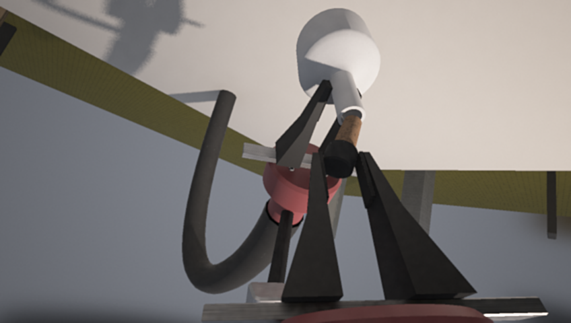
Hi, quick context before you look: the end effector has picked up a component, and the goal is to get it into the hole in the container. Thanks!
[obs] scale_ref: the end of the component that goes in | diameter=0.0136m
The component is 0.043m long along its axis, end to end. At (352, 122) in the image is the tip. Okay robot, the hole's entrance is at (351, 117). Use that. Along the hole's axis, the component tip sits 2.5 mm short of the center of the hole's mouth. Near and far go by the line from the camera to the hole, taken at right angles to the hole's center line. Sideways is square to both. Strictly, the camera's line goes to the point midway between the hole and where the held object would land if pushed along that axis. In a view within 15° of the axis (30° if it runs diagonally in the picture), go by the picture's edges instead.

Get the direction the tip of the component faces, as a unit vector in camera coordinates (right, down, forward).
[0.38, -0.72, 0.58]
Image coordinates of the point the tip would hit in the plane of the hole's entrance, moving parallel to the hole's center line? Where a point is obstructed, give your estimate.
(352, 119)
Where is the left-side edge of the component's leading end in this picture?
(344, 123)
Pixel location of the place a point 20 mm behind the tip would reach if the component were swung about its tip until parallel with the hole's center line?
(358, 144)
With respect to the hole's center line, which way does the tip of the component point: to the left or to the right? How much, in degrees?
right, 22°
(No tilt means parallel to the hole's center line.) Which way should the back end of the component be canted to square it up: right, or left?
It should be canted right.
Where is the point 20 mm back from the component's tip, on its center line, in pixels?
(345, 142)
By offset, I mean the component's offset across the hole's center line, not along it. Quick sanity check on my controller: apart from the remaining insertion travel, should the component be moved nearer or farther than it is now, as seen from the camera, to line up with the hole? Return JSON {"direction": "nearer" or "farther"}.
{"direction": "nearer"}
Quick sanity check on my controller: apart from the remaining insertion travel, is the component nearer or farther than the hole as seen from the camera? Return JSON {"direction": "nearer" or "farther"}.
{"direction": "farther"}
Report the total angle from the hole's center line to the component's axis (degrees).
24°
